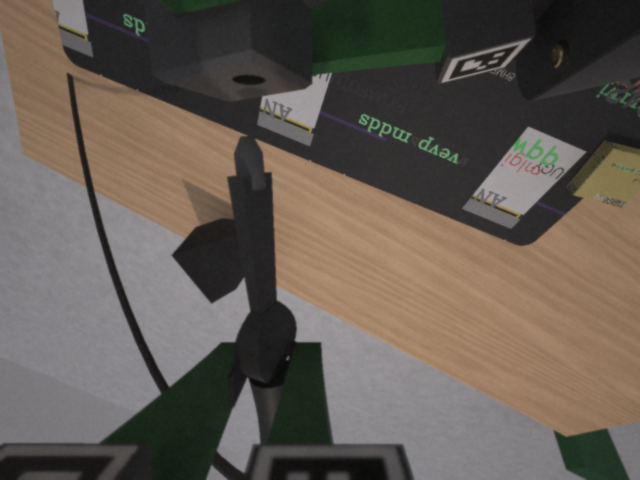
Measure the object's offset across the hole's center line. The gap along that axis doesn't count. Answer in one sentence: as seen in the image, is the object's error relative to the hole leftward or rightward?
Its error is leftward.
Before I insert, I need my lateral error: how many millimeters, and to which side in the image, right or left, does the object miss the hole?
1.2 mm, left
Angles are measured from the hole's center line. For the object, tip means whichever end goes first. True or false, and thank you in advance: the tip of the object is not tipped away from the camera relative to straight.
True
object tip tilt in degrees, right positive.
-2
